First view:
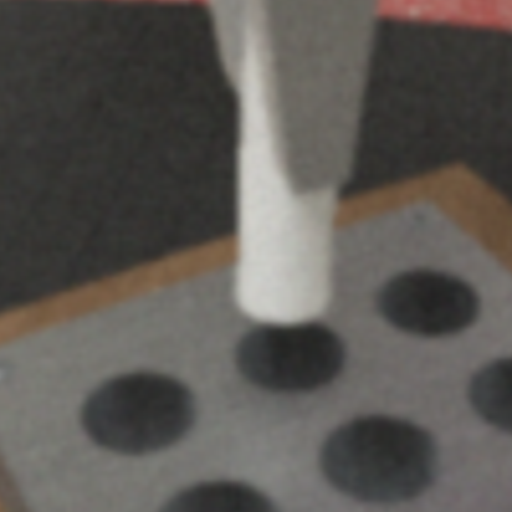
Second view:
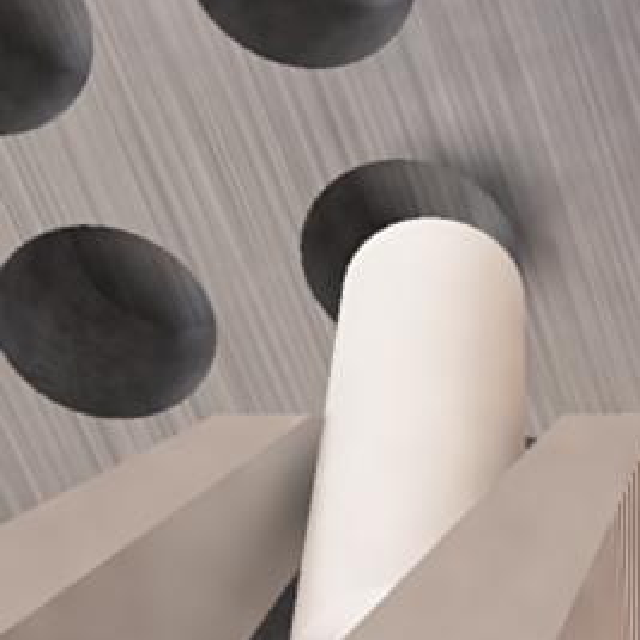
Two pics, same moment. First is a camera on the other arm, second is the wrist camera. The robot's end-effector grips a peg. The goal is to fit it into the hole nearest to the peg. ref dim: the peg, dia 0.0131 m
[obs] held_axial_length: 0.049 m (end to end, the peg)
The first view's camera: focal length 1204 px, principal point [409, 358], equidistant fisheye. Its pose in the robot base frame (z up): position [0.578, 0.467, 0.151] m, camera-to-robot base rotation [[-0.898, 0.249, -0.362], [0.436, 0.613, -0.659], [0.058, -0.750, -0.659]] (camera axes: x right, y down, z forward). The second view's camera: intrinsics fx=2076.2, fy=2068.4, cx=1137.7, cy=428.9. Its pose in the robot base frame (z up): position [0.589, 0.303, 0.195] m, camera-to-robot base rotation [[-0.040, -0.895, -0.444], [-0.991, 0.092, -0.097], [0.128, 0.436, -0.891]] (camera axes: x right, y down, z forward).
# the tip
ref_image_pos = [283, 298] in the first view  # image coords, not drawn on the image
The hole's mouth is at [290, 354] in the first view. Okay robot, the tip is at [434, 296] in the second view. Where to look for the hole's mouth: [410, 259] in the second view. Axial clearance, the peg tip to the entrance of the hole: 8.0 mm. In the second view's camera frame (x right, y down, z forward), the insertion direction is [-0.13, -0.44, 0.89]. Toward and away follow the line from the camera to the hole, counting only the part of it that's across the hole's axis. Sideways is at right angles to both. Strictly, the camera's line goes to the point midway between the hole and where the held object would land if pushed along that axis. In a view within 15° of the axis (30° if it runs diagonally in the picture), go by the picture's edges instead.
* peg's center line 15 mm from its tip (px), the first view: [287, 205]
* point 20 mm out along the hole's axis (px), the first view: [290, 243]
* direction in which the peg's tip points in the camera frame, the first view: [-0.09, 0.84, 0.54]
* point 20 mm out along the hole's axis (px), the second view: [359, 361]
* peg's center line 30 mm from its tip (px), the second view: [420, 503]
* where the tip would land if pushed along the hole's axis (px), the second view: [452, 258]
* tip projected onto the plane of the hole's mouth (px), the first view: [284, 340]

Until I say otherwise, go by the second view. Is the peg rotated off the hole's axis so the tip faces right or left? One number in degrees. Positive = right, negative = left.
-8.7

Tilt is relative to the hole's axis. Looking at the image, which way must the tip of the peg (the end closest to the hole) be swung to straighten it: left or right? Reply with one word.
right

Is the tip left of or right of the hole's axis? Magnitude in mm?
right, 2.8 mm

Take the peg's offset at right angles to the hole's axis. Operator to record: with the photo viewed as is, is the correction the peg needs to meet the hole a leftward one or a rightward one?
Leftward

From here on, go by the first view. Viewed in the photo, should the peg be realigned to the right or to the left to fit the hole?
Right

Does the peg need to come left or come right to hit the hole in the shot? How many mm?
Right, 0.9 mm

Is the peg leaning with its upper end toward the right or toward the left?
Its upper end is leaning toward the right.
